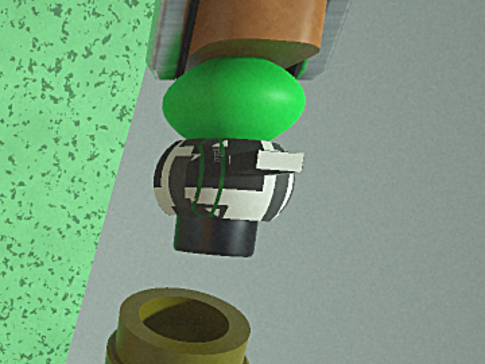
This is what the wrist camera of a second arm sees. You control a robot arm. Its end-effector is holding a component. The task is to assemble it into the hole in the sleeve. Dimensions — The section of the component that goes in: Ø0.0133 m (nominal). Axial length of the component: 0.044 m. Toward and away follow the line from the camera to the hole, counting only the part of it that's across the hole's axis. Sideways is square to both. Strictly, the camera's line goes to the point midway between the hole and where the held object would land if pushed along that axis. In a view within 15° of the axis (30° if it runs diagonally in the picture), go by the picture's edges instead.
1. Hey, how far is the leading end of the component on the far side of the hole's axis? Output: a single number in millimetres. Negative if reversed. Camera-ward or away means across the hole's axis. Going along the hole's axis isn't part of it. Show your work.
Tip at [212, 253], hole at [183, 317]
Gap along the axis ≈ 9.8 mm
Pushed straight in, it lands at [202, 301]
Its miss has a component of 19.2 px further from the camera
Scale that way ≈ 2.76 px/mm
Offset = 19.2 / 2.76 = 7.0 mm
So: 7.0

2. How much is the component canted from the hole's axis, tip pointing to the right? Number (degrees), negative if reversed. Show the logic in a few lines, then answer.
Tip at [212, 253]
30 mm back along its center line: [234, 73]
If it were straight, that would be at [249, 70]
The difference has a component of 13.8 px to the left
At about 6.78 px/mm, that's 13.8 / 6.78 = 2.0 mm
Its back end leans asin(2.0 / 30) = 4° that way, so its tip points to the right
So: 4

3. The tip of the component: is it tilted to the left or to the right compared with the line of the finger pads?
Left

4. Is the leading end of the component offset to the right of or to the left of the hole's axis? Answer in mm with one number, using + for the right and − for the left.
2.6

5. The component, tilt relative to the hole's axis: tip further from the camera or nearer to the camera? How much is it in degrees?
21 deg nearer

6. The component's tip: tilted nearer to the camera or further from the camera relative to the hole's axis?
Nearer
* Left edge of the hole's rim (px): [139, 309]
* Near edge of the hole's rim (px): [178, 340]
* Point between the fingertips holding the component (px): [231, 76]
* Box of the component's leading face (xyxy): [174, 249, 251, 257]
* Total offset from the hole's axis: 7.4 mm
